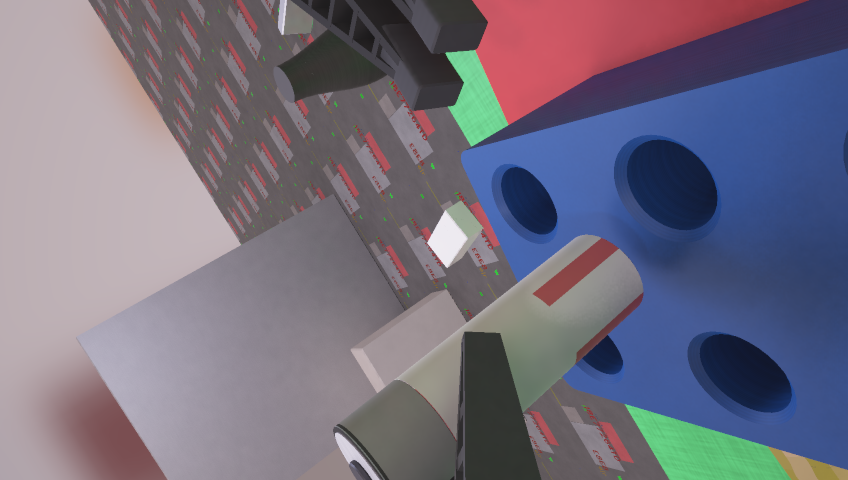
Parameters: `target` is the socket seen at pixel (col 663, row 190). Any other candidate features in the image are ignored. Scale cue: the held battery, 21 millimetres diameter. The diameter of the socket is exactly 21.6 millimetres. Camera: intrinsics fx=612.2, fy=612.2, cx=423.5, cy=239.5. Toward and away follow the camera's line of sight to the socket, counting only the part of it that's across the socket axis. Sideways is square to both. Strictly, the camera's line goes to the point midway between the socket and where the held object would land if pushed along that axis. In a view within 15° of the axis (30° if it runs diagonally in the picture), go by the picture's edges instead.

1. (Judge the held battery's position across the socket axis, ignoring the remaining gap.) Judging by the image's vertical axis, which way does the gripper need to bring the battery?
Up
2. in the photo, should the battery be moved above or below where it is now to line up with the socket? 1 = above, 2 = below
1
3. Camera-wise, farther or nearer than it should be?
Farther
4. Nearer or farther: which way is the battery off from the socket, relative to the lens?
Farther
